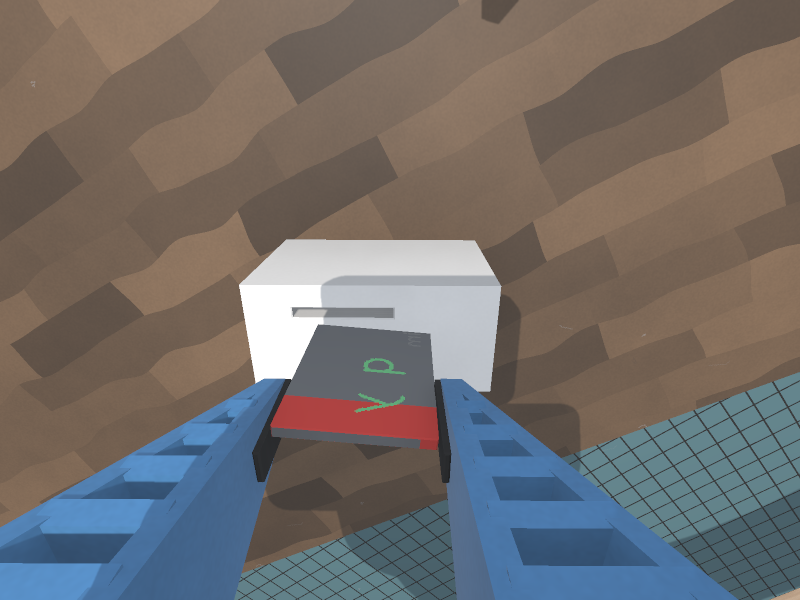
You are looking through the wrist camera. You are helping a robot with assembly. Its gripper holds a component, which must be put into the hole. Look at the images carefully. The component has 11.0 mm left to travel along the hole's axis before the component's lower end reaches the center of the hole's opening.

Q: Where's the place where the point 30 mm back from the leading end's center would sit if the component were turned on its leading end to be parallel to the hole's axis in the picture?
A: (358,429)
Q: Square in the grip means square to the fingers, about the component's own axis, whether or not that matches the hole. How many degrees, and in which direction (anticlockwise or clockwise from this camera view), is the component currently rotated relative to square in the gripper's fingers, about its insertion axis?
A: 5°, clockwise
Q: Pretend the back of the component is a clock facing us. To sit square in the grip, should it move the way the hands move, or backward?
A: It should move backward, 5°.
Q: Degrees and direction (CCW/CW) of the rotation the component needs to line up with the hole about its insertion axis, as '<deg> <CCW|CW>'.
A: 5 CCW
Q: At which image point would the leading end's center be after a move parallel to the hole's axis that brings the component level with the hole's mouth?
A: (377,311)
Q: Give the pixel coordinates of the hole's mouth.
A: (342,313)
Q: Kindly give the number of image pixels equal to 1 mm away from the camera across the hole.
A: 3.7
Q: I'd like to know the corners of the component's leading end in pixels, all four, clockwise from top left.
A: (318,323), (430,333), (429,341), (318,332)
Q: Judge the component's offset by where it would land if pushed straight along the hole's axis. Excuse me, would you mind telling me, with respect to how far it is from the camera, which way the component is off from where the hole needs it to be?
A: Too near the camera
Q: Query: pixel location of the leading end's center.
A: (374,332)
